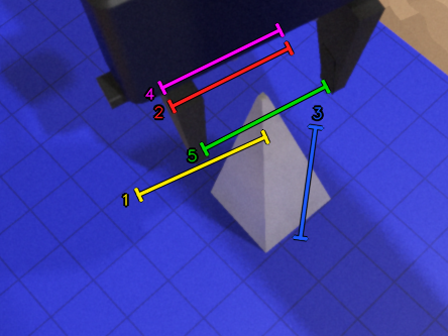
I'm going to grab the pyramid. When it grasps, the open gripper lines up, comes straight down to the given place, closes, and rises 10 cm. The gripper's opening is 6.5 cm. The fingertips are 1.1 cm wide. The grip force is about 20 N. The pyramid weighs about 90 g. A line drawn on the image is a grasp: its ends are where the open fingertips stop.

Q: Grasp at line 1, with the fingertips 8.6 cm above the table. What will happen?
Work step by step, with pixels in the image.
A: Open fingertips: [138, 194] and [265, 137]
Way in: a finger hits the pyramid at [259, 99].
Answer: A finger hits the pyramid on the way in.
